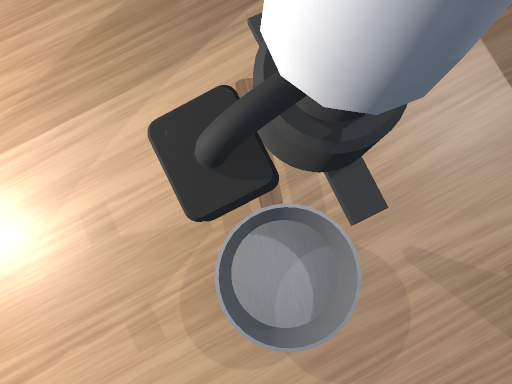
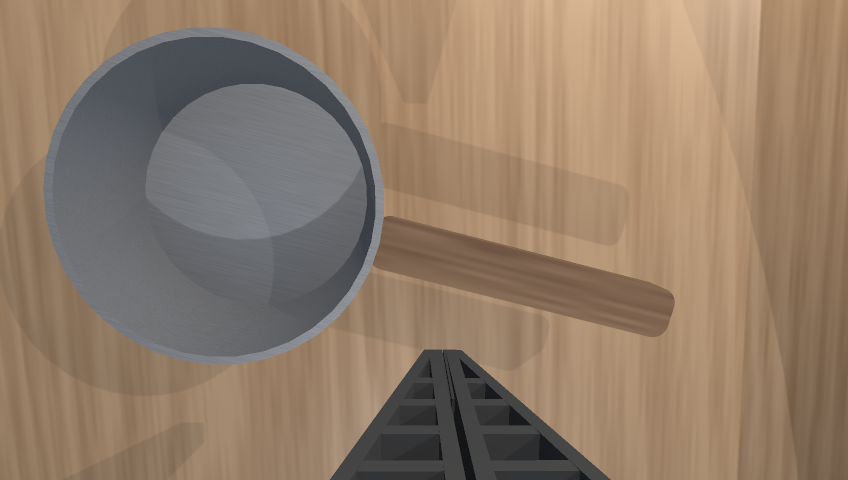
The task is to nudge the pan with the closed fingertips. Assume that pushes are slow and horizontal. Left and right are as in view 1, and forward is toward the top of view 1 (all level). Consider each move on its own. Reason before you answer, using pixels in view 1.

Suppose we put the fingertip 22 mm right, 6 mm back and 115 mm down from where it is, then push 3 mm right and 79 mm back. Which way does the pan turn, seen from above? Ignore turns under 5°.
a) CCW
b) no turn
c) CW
Center of mass: [283, 265]
Path: [306, 184] to [310, 259]
Looking along the push, its line passes 28 mm left of the center of mass.
Pushing on the left turns it clockwise.
Answer: c

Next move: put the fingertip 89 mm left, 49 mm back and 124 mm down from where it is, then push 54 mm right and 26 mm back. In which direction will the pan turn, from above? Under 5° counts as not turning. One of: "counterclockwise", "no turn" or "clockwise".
Center of mass: [283, 265]
Path: [202, 225] to [253, 250]
The line of the push goes through the center of mass.
That leaves almost no lever to turn it.
Answer: no turn
